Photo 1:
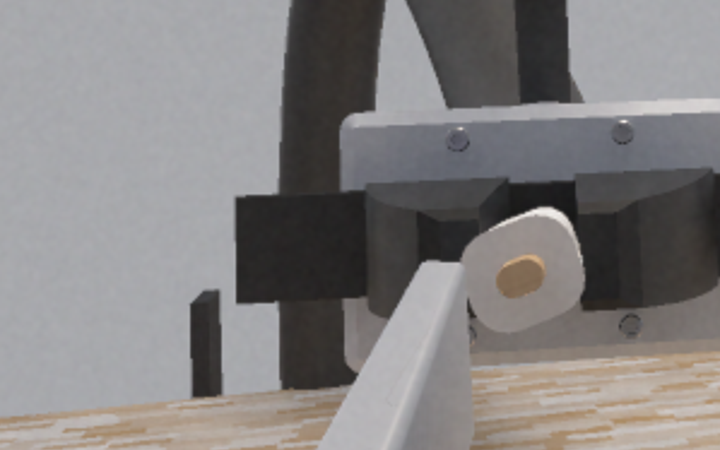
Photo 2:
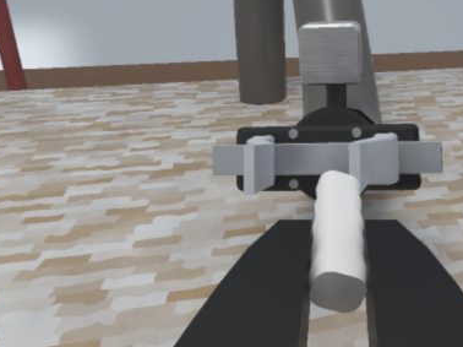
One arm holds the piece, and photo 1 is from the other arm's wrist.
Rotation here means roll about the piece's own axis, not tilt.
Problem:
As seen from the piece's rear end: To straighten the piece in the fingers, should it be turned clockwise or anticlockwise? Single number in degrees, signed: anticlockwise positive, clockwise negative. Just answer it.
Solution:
19
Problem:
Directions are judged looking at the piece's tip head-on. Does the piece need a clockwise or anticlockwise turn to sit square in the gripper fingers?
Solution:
Clockwise
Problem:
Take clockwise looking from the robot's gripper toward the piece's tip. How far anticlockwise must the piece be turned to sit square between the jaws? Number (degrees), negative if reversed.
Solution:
19
